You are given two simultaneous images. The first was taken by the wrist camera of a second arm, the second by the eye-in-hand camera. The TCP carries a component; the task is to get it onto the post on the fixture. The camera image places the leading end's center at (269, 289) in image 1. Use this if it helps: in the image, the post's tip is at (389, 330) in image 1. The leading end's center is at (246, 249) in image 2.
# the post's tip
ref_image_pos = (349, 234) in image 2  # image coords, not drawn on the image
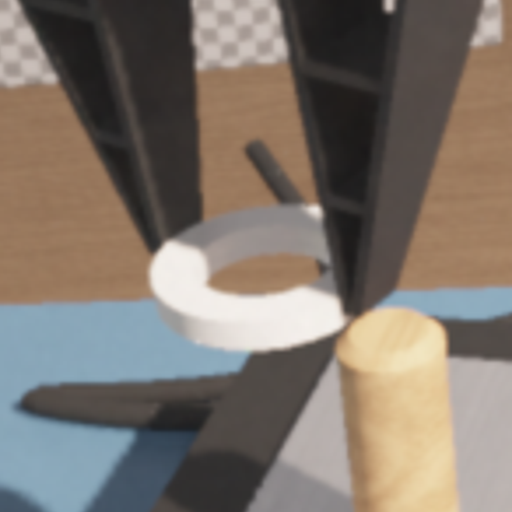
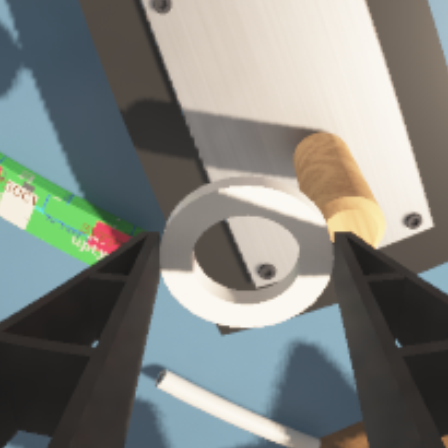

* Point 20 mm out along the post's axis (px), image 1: (377, 209)
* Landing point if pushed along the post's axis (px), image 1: (270, 300)
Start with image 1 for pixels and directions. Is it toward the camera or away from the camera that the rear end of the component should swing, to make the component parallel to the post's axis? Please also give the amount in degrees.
0.0 degrees
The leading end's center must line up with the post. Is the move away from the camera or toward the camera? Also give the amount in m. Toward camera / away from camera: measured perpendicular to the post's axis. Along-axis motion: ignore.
0.012 m toward
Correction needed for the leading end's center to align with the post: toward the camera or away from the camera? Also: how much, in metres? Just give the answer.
0.012 m toward
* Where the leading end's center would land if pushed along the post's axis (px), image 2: (246, 244)
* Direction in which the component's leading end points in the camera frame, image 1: [0.01, 0.89, 0.46]
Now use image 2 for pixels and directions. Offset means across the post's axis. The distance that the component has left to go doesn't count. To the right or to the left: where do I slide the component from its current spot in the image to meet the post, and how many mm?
To the right, 20 mm
